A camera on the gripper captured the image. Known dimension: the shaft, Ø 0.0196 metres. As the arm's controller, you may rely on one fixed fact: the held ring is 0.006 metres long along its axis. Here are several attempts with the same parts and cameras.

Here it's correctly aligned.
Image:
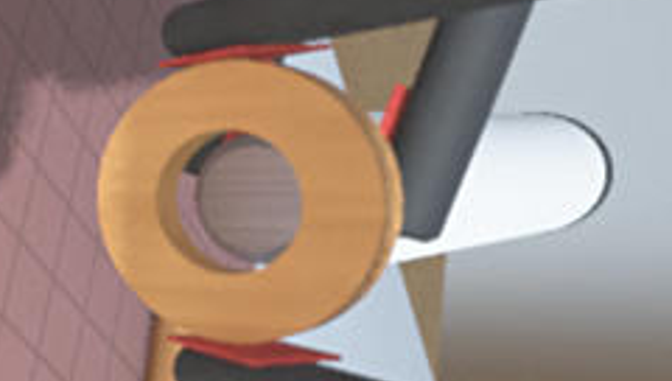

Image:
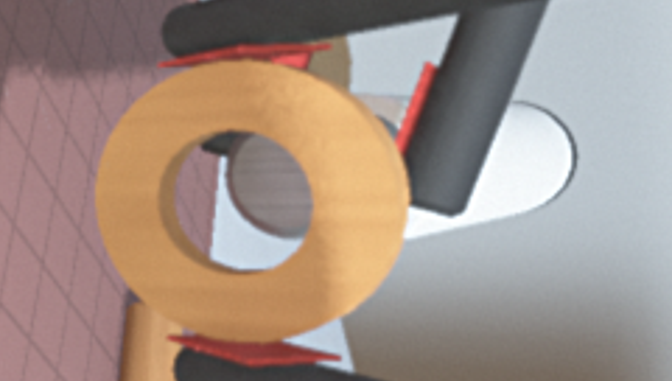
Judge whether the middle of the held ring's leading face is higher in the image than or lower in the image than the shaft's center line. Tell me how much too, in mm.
2.9 mm lower
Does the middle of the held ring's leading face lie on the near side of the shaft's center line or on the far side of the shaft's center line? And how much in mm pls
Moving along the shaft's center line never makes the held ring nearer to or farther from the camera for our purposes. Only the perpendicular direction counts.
3.1 mm to the far side
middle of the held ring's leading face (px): (246, 199)

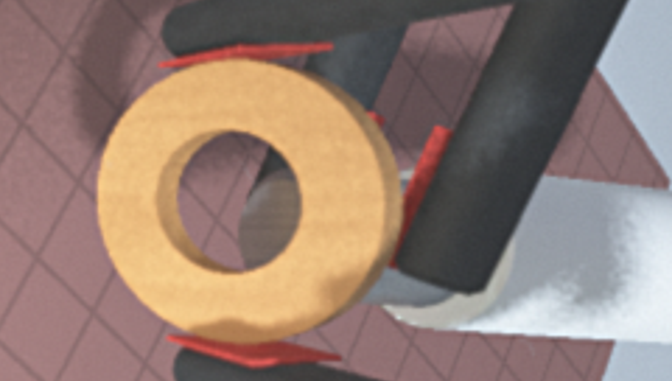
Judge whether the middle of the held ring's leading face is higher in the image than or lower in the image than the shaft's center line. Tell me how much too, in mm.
4.2 mm higher
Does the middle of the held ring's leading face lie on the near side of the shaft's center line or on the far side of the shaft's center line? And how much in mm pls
1.0 mm to the near side
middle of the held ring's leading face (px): (245, 199)

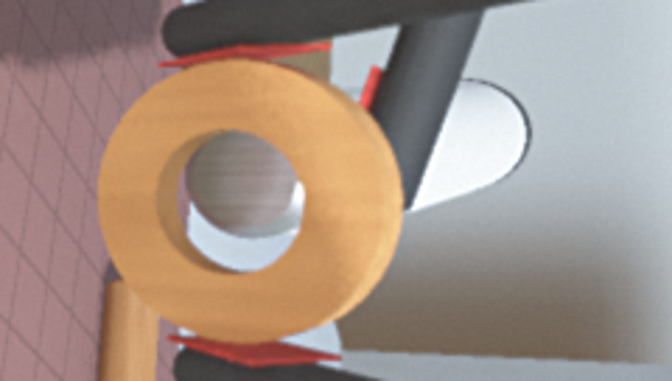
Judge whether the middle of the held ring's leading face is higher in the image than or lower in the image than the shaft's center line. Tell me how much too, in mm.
3.3 mm lower
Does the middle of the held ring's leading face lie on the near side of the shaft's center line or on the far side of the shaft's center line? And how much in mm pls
3.6 mm to the near side
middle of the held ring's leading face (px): (245, 199)
